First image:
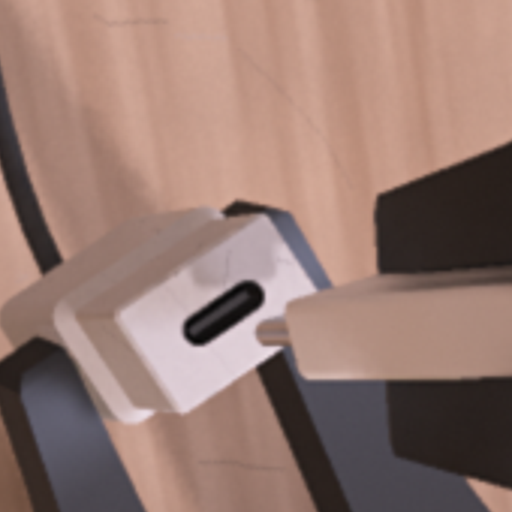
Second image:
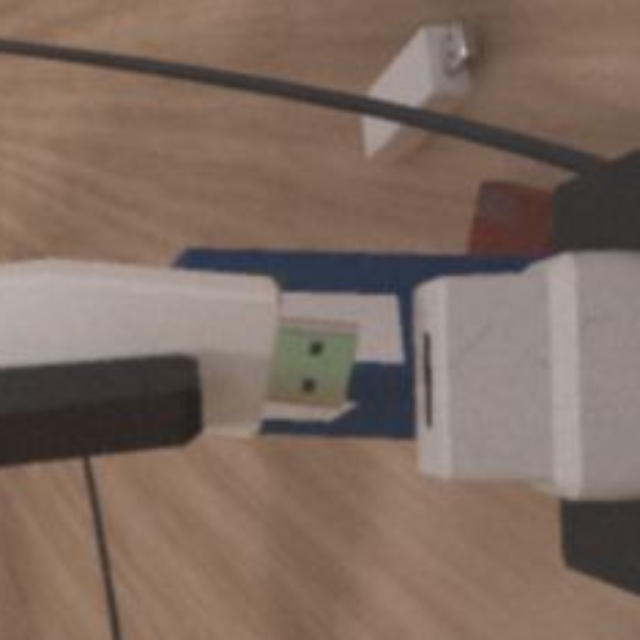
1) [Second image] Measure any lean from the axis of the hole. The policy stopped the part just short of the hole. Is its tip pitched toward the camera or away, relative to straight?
Its tip is pitched away from the camera.

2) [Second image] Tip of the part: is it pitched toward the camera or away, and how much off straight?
Away, 3°

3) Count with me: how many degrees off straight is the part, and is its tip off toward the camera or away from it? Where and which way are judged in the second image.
3 degrees, away from the camera.

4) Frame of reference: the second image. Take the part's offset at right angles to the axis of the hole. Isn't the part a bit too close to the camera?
Yes

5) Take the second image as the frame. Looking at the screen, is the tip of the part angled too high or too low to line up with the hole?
Too low

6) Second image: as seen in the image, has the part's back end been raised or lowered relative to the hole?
it's been raised.

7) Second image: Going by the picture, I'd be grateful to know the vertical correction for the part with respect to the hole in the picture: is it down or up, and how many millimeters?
Down, 1.3 mm

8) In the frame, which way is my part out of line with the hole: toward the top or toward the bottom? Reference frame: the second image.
top
